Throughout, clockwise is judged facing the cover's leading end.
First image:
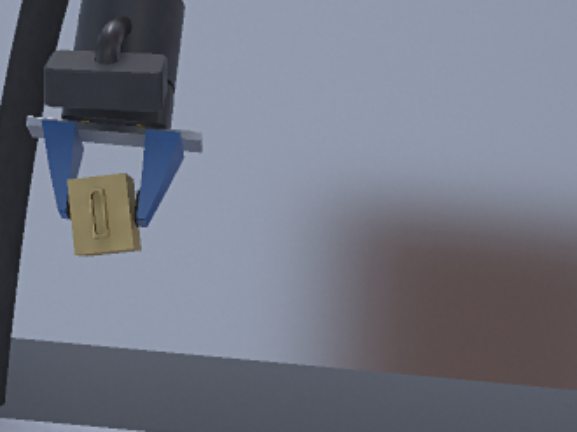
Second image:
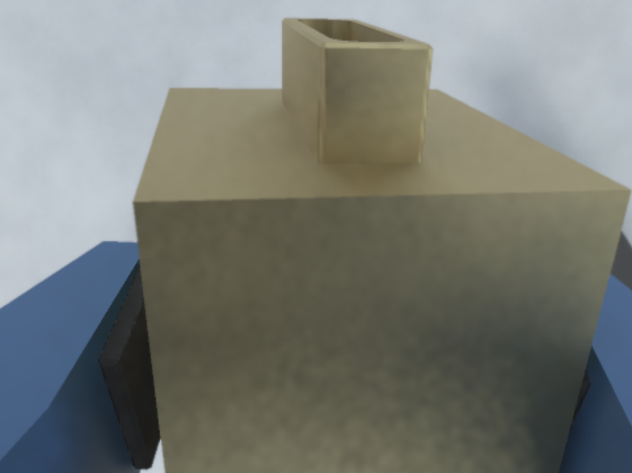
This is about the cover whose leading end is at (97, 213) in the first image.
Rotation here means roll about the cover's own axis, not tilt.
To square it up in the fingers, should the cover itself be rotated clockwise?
Yes
